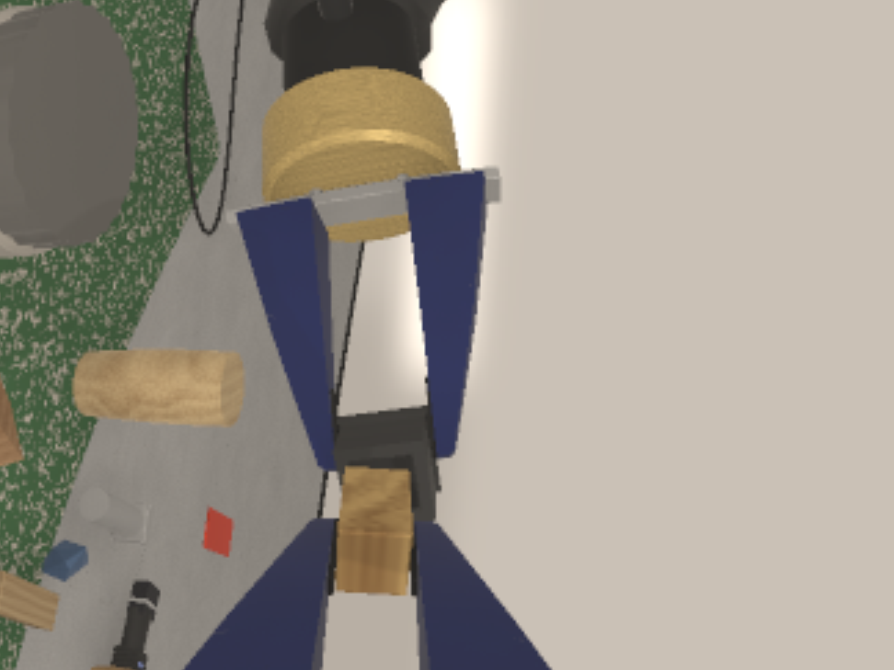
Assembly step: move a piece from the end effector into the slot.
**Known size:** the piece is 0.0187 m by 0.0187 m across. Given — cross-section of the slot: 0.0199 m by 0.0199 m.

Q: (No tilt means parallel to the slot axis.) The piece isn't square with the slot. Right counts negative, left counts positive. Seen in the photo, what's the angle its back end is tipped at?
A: -4°
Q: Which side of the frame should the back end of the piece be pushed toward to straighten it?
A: Left
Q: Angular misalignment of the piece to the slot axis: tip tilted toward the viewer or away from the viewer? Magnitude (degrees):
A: 1° away
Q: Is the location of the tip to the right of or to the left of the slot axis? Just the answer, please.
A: left
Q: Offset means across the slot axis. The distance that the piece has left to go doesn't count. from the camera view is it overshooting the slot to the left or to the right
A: to the left
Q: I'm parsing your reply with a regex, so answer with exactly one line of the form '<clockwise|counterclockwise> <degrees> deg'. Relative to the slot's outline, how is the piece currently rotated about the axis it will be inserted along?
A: clockwise 14 deg
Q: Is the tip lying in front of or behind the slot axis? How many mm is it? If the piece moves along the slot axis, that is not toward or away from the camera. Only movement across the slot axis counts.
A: 8.5 mm in front
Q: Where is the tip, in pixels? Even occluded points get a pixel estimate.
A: (374, 495)
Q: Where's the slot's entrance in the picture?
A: (385, 486)
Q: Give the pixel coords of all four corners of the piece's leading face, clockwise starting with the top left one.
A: (347, 467), (406, 471), (401, 522), (344, 519)
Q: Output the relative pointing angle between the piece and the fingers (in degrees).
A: 0
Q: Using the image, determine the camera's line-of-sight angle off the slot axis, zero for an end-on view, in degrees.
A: 28
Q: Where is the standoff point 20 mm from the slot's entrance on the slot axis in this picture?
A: (380, 516)
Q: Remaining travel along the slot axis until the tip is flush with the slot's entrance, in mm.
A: 22.9 mm
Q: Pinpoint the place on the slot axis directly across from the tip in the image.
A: (379, 521)
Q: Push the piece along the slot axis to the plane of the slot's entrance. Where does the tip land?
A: (380, 462)
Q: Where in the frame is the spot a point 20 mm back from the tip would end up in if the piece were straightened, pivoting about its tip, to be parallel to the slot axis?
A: (368, 530)
